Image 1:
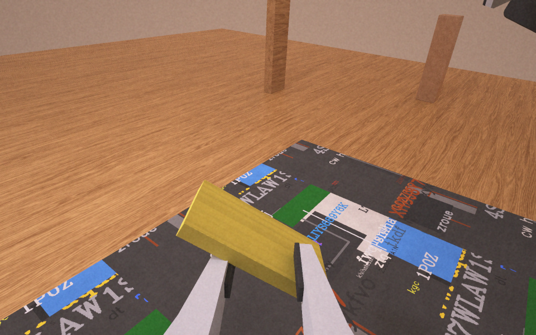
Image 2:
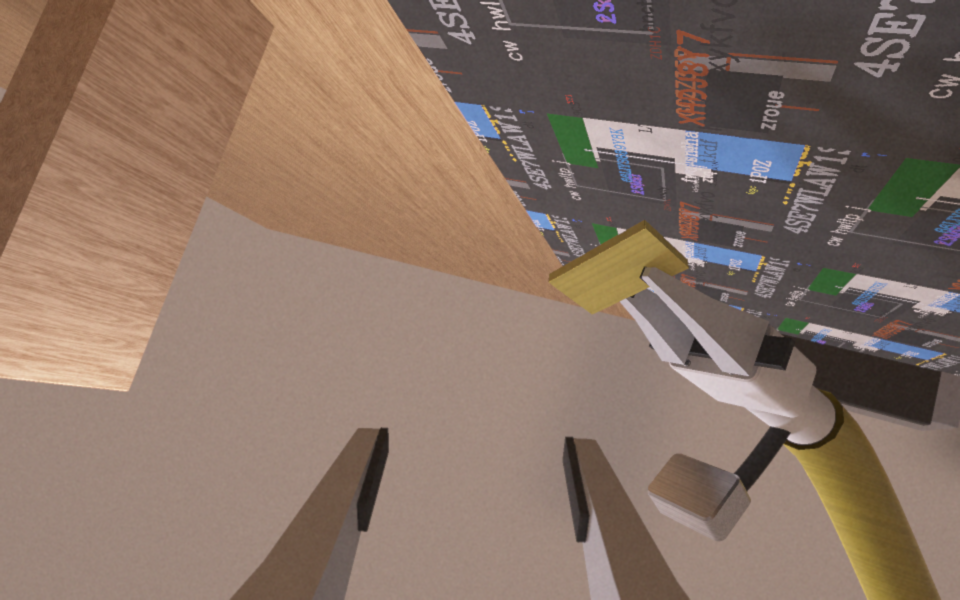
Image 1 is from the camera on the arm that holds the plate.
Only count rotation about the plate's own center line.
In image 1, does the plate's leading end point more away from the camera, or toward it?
away
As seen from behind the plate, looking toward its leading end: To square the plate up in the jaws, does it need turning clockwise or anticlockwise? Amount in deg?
30° anticlockwise
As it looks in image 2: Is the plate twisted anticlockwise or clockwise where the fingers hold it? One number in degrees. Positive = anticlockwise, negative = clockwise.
30
